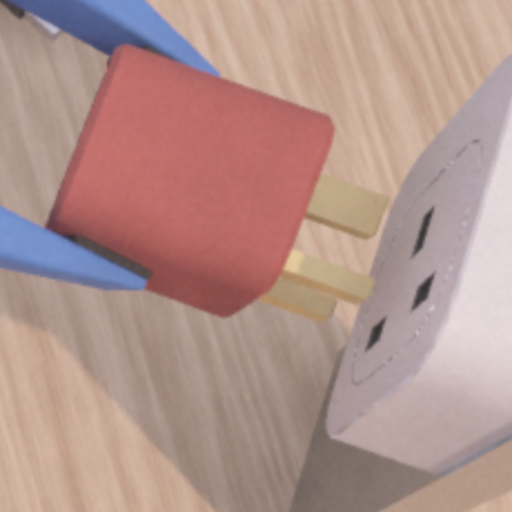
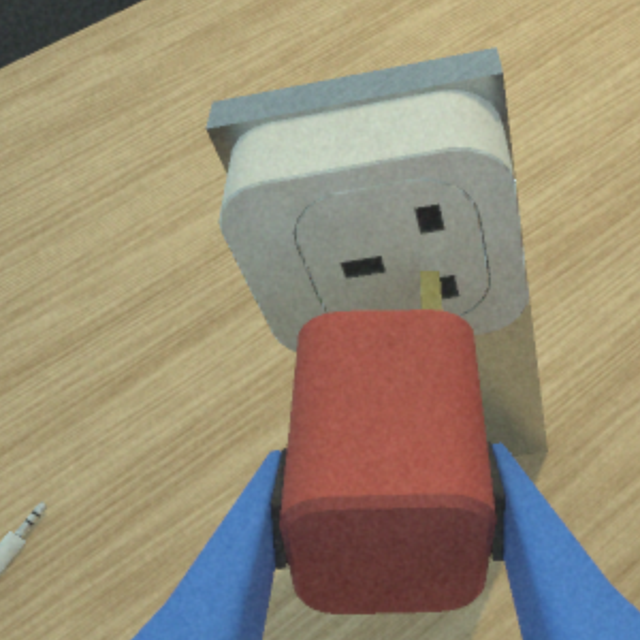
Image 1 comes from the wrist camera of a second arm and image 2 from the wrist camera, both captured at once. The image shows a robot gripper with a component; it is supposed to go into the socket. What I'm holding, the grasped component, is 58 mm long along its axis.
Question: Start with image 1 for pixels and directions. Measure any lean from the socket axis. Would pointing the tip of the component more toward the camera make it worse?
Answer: No
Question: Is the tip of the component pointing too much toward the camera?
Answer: No
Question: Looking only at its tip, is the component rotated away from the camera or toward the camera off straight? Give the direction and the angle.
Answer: Away from the camera, 2°
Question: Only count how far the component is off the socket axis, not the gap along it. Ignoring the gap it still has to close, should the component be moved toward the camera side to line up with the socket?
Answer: Yes
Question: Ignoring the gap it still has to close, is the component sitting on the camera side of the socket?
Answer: No
